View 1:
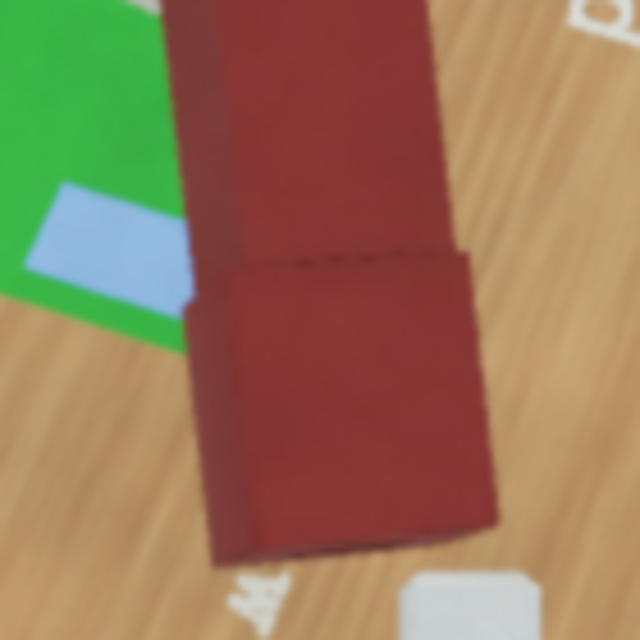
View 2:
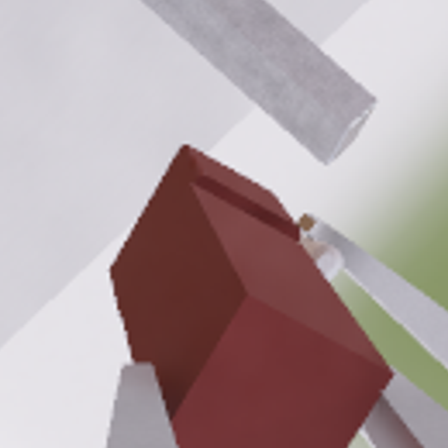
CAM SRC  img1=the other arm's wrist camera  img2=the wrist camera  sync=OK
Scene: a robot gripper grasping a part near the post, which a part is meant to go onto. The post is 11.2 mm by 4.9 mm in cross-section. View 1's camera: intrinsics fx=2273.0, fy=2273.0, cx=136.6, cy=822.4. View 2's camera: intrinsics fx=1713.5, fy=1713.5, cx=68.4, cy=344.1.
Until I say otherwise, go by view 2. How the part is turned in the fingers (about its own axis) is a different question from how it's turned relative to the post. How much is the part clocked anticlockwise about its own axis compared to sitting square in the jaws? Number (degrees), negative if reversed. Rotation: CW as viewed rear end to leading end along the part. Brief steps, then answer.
Across its leading end, its midline runs from [153, 299] to [230, 167]
Square in the fingers, that would run from [188, 308] to [194, 158]
So it's rolled about 28° clockwise
Final answer: -28

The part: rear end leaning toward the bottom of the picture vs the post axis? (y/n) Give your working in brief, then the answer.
Leading end at [191, 234]
50 mm back along its center line: [234, 327]
If it were straight, that would be at [229, 255]
The difference has a component of 72.5 px toward the bottom of the picture
At about 8.41 px/mm, that's 72.5 / 8.41 = 8.6 mm
Its rear end leans asin(8.6 / 50) = 10° that way, so its leading end points toward the top of the picture
Final answer: Yes

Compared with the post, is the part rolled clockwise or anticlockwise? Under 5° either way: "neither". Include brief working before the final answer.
Across its leading end, its midline runs from [153, 299] to [230, 167]
Matched to the post, that would run from [140, 290] to [243, 177]
So it's rolled about 12° anticlockwise
Final answer: Anticlockwise

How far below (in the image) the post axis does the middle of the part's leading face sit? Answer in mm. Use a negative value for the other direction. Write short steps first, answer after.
Leading end at [191, 234], post at [313, 277]
Gap along the axis ≈ 6.3 mm
Pushed straight on, it lands at [188, 232]
Its miss has a component of 45.5 px toward the top of the picture
Scale that way ≈ 6.62 px/mm
Offset = 45.5 / 6.62 = 6.9 mm
Final answer: -6.9

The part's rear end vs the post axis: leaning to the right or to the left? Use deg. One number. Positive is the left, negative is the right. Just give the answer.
-1

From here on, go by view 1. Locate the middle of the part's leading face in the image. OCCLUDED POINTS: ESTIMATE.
[353, 549]

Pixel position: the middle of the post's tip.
[468, 576]

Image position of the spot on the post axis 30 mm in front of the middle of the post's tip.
[463, 213]

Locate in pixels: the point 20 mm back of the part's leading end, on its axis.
[326, 324]

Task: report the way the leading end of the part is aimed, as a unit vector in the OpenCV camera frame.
[0.12, 0.99, 0.03]

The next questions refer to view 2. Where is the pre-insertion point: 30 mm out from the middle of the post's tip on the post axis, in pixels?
[349, 294]

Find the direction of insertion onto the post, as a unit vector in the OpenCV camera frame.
[-0.02, -0.11, 0.99]

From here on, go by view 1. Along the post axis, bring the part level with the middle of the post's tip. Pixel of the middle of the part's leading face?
[353, 619]

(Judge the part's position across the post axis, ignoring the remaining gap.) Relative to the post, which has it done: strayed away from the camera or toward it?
away
